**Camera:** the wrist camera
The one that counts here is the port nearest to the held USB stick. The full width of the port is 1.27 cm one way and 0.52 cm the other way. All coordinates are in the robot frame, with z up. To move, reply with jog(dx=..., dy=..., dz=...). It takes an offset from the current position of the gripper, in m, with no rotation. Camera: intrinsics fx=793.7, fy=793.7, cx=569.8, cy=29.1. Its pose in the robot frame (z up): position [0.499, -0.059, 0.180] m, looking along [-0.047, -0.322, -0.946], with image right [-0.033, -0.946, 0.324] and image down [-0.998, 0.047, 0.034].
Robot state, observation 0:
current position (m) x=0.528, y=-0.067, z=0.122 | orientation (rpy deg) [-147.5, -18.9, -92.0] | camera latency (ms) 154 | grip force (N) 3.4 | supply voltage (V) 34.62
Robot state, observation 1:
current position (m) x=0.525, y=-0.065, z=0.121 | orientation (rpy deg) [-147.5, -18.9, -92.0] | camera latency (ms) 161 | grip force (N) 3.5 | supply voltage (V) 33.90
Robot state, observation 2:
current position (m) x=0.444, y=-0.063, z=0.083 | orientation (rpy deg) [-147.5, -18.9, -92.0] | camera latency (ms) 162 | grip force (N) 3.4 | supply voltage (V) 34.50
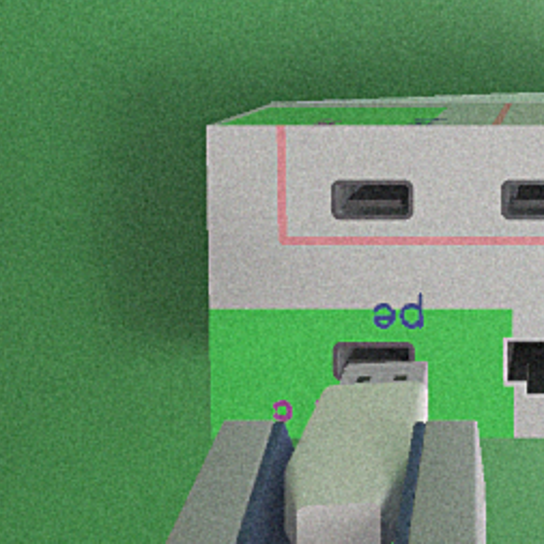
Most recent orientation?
[-147.5, -18.9, -92.0]

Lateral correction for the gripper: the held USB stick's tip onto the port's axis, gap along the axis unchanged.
jog(dx=-0.006, dy=0.007, dz=-0.002)

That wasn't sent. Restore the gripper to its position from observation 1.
jog(dx=0.081, dy=-0.002, dz=0.038)
